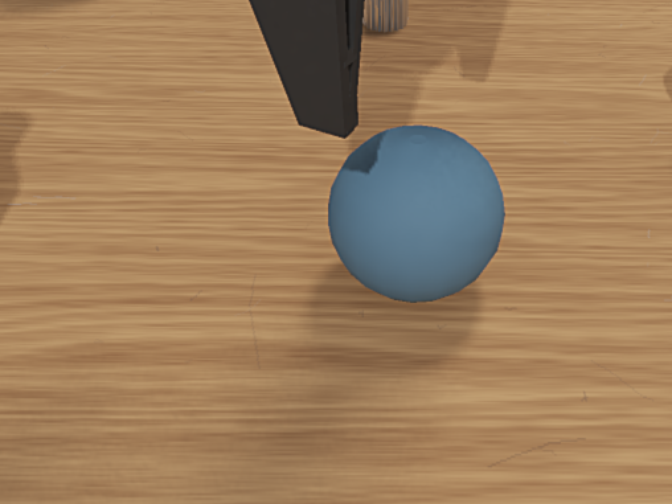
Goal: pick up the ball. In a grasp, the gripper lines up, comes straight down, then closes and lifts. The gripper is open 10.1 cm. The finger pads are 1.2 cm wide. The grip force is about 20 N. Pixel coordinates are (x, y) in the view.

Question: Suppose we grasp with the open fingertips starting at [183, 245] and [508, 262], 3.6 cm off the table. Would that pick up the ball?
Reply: No
